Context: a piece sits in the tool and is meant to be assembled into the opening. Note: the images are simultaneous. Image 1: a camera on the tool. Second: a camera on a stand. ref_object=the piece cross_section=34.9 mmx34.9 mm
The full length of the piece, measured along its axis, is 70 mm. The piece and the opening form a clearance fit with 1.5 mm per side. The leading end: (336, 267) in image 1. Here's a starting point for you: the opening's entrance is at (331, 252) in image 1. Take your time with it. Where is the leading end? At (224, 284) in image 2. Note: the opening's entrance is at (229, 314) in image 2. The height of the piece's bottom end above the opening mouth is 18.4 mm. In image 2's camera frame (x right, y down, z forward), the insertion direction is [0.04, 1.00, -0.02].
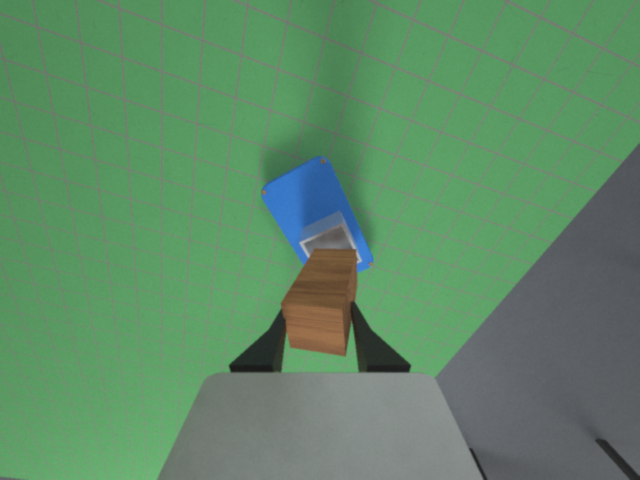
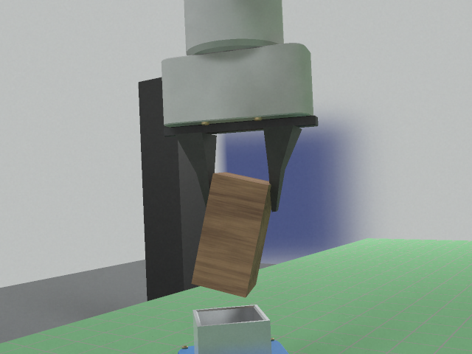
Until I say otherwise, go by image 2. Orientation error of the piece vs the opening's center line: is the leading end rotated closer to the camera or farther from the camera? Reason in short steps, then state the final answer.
If it were straight, the piece would be seen about 79° from end-on
It's seen about 74° from end-on
Its rear end leans 79 - 74 = 5° closer to the camera, so its leading end points farther from the camera
=> Farther
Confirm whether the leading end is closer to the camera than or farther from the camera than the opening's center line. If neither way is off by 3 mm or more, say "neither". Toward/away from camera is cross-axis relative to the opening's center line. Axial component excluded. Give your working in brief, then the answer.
Image 2: leading end at (224, 284), opening at (229, 314)
Image 1: leading end at (336, 267), opening at (331, 252)
Let g be the gap along the axis, d the offset away from image 2's camera, and s the offset to the right in image 2
s ≈ -2.0 mm
In image 2 it looks 19.1 mm out along the axis: 0.97 g + 0.24 d = 19.1
In image 1 it looks 13.0 mm out along the axis: 0.48 g + 0.85 d + 0.2 s = 13.0
Solving: g = 18.4 mm, d = 5.4 mm
=> Farther
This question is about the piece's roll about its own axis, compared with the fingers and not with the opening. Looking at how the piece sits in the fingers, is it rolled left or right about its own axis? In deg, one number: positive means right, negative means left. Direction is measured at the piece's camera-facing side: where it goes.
+6
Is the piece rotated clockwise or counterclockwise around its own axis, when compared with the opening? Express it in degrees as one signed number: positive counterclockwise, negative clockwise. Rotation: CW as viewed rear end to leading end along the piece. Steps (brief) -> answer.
Across its leading end, its midline runs from (199, 277) to (251, 290)
Matched to the opening, that would run from (198, 280) to (251, 288)
So it's rolled about 21° clockwise
=> -21
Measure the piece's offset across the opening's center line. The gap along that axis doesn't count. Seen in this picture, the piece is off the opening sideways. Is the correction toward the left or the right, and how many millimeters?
Toward the right, 2.0 mm
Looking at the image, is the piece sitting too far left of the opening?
Yes
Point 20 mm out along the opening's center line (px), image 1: (332, 263)
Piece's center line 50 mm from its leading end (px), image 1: (322, 307)
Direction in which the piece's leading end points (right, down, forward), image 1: [0.25, -0.41, 0.88]
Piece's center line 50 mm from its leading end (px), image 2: (240, 208)
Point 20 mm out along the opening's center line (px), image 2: (227, 283)
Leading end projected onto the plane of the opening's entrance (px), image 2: (226, 312)
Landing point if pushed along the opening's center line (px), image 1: (335, 256)
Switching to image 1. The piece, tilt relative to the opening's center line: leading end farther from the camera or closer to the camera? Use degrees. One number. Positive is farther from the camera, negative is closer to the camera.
+2
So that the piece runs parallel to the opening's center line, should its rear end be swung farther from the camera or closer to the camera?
Farther
